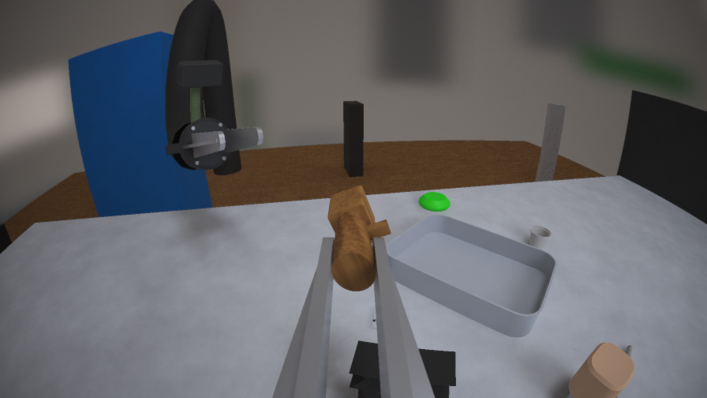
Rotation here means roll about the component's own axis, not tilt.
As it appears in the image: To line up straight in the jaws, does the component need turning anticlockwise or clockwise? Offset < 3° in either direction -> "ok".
Clockwise
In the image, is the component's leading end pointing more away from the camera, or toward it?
Away
